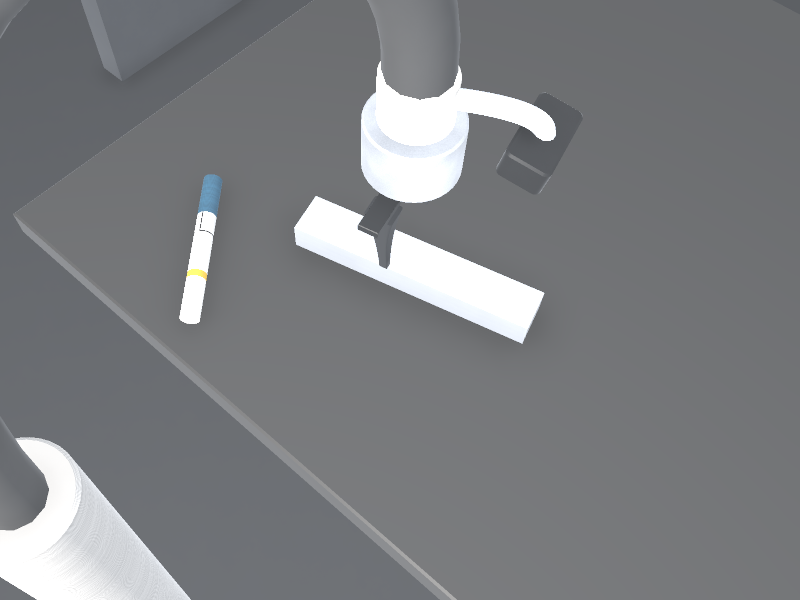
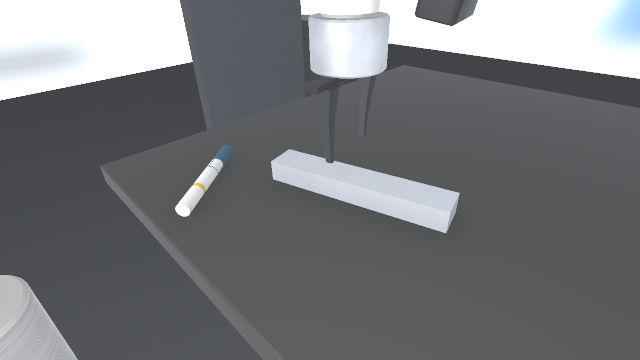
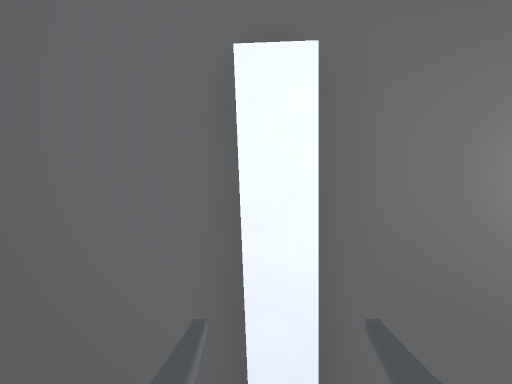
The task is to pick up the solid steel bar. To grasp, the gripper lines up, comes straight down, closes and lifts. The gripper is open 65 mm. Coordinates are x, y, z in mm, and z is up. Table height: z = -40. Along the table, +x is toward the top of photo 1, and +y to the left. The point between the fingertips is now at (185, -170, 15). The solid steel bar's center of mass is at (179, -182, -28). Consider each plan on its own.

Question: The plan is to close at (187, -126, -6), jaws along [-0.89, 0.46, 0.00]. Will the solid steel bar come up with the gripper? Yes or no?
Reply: No

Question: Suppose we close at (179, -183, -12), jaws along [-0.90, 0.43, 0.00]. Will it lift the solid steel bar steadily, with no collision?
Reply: No.

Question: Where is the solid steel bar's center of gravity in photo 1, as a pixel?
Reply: (416, 267)
